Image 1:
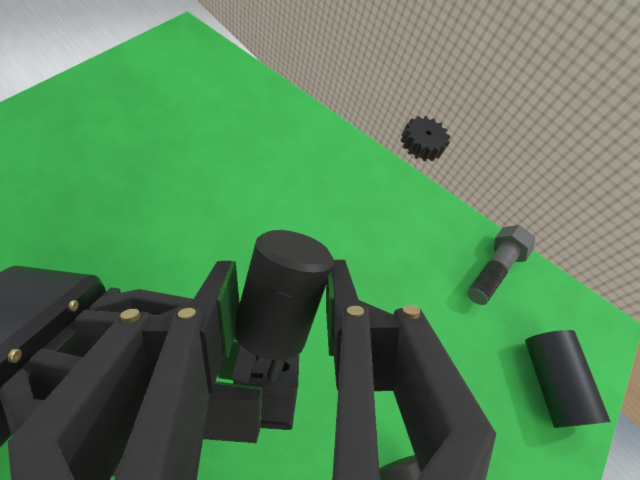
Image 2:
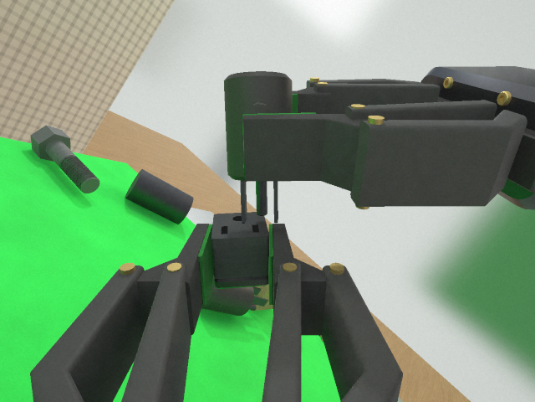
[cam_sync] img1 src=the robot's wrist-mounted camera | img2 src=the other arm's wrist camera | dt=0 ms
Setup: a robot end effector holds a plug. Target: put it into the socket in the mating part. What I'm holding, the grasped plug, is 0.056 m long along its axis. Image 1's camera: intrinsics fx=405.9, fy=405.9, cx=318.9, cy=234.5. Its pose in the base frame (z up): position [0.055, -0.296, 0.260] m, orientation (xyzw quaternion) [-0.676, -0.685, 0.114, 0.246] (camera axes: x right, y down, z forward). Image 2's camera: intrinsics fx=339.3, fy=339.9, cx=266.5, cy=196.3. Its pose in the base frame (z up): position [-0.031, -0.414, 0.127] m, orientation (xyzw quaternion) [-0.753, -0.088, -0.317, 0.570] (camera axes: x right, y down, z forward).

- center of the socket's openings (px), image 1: (268, 365)
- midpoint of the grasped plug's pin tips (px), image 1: (258, 372)
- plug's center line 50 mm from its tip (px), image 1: (292, 260)
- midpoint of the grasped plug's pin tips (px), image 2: (261, 218)
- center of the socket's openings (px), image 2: (239, 224)
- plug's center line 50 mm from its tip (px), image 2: (258, 92)
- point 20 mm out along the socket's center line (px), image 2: (238, 178)
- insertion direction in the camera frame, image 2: [0.00, 0.94, 0.34]
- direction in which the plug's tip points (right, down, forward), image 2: [0.02, 0.98, 0.19]
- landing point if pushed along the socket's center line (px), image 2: (261, 226)
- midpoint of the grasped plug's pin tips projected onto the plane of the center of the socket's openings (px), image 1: (257, 380)

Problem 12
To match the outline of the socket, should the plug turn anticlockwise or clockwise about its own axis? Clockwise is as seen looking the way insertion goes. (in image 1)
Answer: anticlockwise

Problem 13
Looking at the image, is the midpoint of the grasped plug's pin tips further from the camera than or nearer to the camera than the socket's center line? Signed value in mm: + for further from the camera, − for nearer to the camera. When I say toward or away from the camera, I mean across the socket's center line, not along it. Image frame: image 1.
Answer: -8.7

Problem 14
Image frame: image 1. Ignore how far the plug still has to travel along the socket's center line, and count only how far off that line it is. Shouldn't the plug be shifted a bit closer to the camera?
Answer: No
